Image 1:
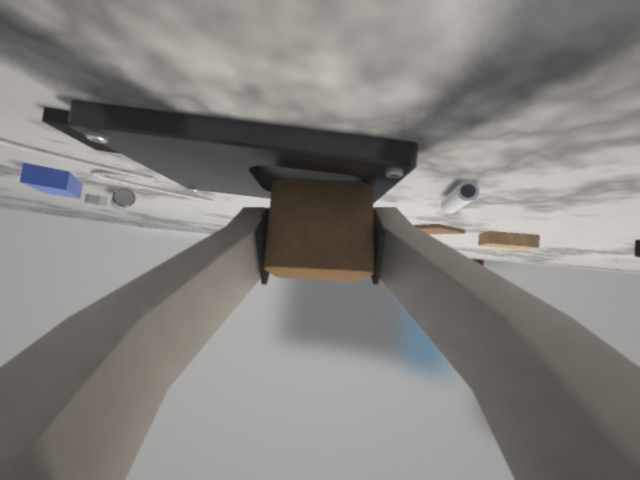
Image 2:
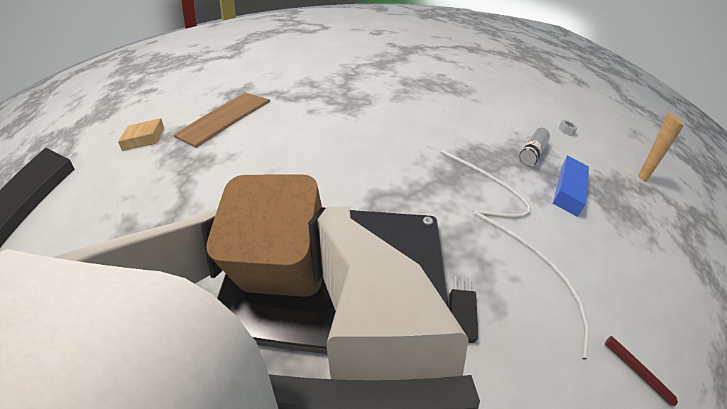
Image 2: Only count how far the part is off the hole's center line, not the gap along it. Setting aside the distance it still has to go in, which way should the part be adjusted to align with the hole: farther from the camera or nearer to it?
Nearer
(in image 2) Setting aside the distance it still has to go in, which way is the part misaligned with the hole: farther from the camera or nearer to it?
Farther
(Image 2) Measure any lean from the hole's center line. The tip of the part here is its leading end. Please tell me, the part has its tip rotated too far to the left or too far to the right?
Too far to the right.
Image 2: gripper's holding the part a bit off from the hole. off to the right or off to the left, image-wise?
to the left
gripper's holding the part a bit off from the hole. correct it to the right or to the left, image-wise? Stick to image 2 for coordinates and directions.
to the right
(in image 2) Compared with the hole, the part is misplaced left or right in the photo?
Left
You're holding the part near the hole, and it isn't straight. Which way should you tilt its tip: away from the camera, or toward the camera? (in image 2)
toward
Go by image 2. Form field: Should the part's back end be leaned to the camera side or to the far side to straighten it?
The back end should be leaned 8° to the far side.
